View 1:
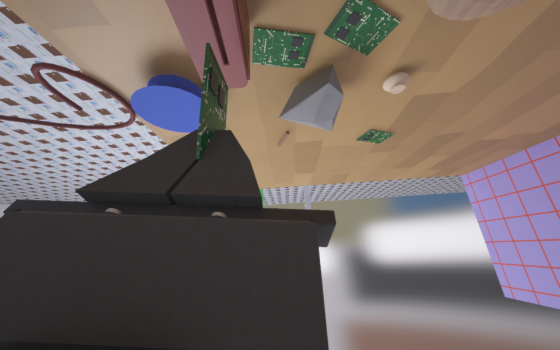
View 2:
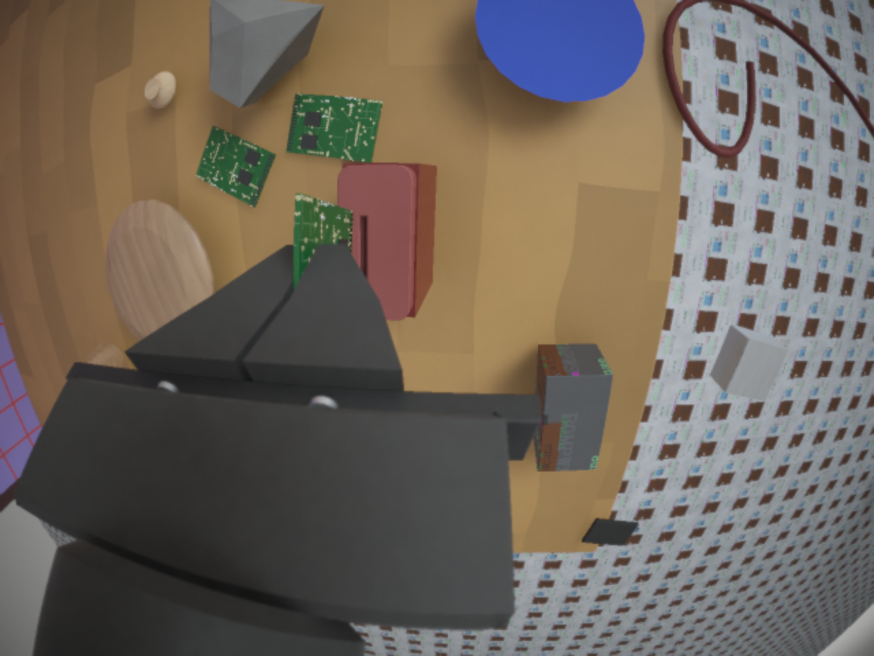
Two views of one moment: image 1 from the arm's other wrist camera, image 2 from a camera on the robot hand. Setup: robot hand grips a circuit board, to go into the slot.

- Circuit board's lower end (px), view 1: (219, 68)
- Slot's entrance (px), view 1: (218, 36)
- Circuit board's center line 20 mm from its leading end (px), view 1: (216, 102)
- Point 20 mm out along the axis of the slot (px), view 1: (217, 63)
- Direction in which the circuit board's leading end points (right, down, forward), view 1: [0.03, -0.99, 0.15]
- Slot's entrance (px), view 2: (363, 261)
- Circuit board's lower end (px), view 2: (349, 259)
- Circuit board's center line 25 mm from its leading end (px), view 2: (330, 262)
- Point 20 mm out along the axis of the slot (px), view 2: (347, 272)
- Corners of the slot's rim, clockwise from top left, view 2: (359, 216), (366, 216), (367, 303), (360, 303)
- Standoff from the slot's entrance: 18.7 mm
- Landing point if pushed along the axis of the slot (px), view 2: (363, 250)
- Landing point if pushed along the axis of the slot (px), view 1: (220, 43)

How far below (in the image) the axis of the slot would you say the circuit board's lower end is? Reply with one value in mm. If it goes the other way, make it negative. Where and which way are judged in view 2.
-4.8

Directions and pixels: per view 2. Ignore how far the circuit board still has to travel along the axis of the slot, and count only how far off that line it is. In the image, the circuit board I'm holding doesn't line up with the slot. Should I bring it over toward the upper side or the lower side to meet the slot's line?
lower

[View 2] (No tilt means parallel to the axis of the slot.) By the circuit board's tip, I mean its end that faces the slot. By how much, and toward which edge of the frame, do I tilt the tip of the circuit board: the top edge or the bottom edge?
11° toward the top edge

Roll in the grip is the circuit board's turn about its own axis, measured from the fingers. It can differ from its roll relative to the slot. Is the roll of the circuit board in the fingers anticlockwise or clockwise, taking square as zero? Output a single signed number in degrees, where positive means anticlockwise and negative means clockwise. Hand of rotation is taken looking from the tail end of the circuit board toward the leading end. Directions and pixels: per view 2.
-1

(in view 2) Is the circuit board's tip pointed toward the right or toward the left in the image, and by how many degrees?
Toward the left, 5°

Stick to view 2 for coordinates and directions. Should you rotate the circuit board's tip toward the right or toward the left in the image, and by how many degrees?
Toward the right, 5°

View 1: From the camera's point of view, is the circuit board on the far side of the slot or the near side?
The far side

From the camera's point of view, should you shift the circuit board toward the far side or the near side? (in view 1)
The near side
